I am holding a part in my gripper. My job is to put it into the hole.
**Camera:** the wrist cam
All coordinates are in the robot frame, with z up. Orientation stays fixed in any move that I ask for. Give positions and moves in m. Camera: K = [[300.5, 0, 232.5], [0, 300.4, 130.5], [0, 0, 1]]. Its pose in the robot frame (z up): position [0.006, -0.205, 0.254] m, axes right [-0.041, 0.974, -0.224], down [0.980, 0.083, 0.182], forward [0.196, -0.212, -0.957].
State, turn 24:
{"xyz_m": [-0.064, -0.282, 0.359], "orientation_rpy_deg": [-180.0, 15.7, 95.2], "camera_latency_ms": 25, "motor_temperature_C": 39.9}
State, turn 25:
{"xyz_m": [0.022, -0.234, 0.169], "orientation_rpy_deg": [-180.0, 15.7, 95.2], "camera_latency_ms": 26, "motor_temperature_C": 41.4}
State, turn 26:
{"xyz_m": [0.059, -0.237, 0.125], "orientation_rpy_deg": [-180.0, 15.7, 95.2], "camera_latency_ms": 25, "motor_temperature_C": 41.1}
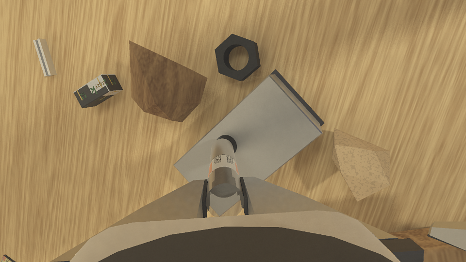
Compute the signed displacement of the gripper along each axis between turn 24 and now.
[0.123, 0.045, -0.234]

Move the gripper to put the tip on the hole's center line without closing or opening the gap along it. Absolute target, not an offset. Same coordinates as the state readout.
[0.059, -0.237, 0.125]

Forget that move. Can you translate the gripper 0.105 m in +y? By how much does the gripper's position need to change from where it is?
[0.000, 0.105, 0.000]
